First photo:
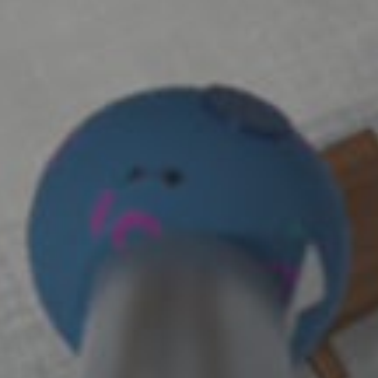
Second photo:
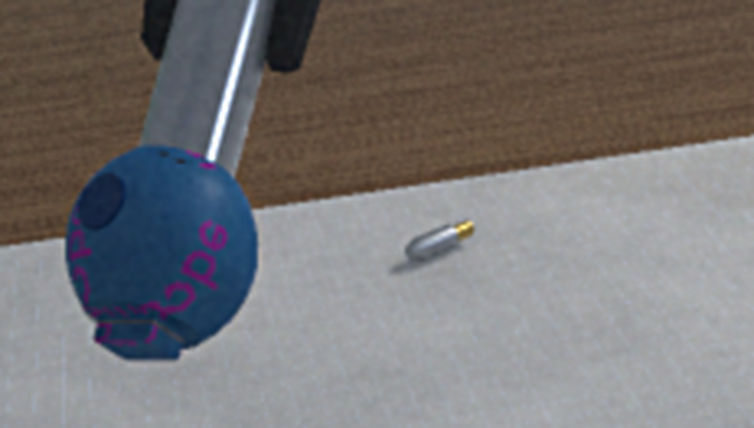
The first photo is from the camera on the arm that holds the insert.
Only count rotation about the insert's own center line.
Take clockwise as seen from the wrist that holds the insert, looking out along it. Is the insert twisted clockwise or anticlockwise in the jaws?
Clockwise
